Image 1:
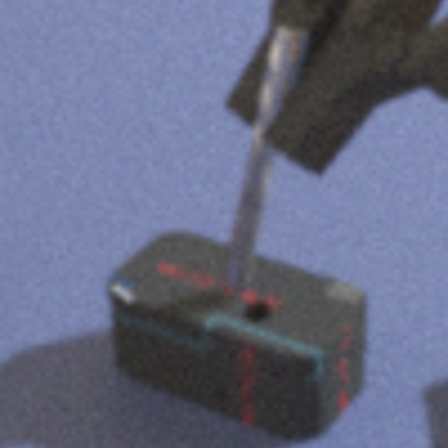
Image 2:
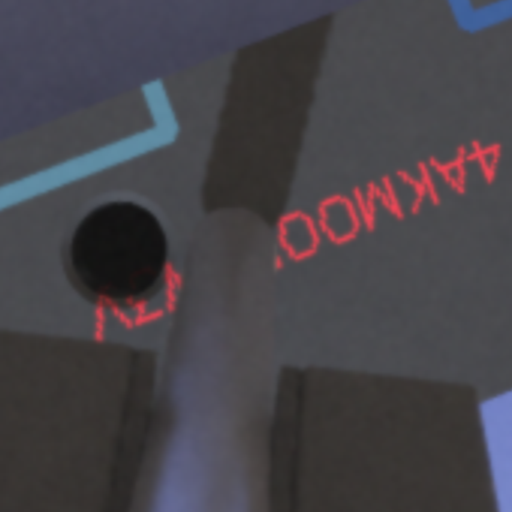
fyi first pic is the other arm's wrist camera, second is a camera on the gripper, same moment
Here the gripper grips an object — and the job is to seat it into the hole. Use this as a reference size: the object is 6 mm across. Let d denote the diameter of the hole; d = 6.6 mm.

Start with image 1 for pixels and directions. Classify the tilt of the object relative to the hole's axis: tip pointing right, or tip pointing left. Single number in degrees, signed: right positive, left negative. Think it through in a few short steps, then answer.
Tip at (233, 284)
50 mm back along its center line: (284, 66)
If it were straight, that would be at (228, 70)
The difference has a component of 55.7 px right
At about 5.13 px/mm, that's 55.7 / 5.13 = 10.9 mm
Its back end leans asin(10.9 / 50) = 13° that way, so its tip points left
Answer: -13
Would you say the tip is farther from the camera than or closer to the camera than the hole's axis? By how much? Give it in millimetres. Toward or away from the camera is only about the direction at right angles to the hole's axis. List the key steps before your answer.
Tip at (233, 284), hole at (256, 310)
Gap along the axis ≈ 2.4 mm
Pushed straight in, it lands at (234, 294)
Its miss has a component of 17.1 px farther from the camera
Scale that way ≈ 2.75 px/mm
Offset = 17.1 / 2.75 = 6.2 mm
Answer: farther, 6.2 mm
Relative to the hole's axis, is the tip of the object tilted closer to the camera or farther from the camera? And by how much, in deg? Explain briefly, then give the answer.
If it were straight, the object would be seen about 55° from end-on
It's seen about 61° from end-on
Its back end leans 61 - 55 = 6° farther from the camera, so its tip points closer to the camera
Answer: closer, 6 degrees
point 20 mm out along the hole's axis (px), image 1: (254, 229)
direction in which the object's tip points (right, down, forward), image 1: [-0.24, 0.89, 0.39]
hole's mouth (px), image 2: (118, 249)
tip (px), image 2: (232, 249)
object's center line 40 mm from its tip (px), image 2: (205, 466)
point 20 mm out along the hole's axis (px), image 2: (108, 256)
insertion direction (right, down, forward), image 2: [-0.07, 0.19, 0.98]
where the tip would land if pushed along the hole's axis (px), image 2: (231, 249)
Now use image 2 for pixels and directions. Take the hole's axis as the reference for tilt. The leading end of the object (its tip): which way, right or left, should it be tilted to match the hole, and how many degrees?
Left, 3°
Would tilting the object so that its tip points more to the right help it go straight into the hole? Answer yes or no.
no
